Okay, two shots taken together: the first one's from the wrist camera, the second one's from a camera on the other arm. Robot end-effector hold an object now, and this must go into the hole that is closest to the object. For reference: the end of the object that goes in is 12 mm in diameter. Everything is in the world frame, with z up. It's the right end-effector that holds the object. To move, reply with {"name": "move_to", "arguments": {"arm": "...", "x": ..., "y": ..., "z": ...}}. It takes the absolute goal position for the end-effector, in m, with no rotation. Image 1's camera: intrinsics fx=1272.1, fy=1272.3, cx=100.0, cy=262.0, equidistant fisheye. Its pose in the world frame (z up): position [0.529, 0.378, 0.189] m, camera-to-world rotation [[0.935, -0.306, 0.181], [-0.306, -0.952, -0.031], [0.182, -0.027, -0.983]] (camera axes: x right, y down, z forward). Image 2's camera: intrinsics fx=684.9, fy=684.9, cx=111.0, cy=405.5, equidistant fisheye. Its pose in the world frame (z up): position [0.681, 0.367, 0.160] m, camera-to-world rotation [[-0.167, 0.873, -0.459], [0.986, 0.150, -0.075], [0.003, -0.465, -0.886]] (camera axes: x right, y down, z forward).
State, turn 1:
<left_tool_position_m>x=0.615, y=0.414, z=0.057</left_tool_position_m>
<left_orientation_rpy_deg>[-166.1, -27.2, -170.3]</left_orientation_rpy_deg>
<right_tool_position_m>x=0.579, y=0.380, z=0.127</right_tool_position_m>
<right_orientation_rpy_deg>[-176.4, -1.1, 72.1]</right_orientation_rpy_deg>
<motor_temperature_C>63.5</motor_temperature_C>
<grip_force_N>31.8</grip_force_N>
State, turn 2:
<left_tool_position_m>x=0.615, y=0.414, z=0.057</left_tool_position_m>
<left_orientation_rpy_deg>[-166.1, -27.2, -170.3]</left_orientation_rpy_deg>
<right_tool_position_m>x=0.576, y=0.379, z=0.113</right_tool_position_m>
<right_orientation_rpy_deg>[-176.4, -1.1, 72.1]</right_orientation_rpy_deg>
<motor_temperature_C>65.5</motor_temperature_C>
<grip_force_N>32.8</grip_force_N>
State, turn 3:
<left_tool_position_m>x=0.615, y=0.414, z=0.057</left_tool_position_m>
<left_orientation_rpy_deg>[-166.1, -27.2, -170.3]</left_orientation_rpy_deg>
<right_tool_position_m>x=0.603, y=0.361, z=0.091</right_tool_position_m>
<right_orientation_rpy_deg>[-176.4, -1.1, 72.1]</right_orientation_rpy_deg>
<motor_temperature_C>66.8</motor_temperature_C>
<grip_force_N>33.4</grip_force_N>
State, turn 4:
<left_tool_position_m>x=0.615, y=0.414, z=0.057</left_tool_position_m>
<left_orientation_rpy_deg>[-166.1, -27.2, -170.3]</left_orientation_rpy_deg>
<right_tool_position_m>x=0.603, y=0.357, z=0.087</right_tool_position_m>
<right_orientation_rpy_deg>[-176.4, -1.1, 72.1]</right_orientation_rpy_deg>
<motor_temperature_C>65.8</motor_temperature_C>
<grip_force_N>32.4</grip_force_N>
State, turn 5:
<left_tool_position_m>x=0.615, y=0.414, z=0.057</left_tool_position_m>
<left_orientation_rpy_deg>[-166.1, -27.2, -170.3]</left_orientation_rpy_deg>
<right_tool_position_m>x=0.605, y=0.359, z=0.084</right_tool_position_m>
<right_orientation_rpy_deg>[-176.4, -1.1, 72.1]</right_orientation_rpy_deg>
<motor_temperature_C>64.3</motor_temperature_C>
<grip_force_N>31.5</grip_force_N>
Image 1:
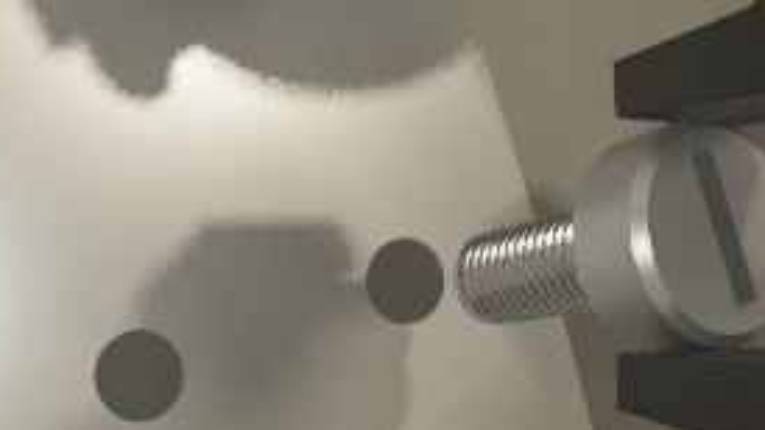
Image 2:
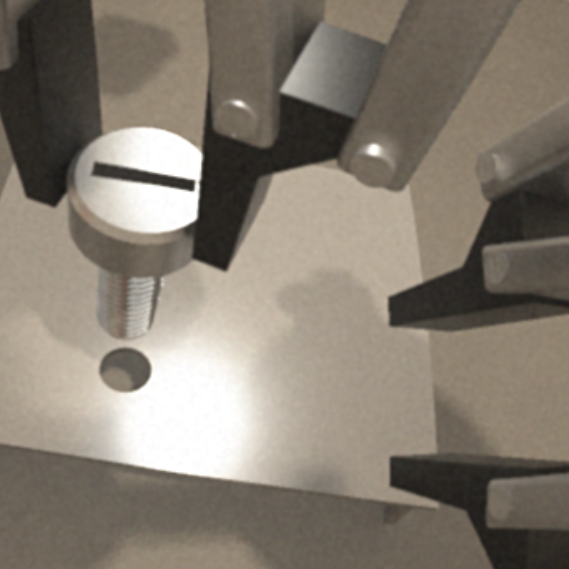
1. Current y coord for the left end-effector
0.414 m
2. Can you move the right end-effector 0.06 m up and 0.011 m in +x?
{"name": "move_to", "arguments": {"arm": "right", "x": 0.616, "y": 0.359, "z": 0.144}}
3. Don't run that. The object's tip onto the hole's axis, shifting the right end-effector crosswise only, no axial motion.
{"name": "move_to", "arguments": {"arm": "right", "x": 0.604, "y": 0.359, "z": 0.084}}
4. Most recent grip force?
31.5 N
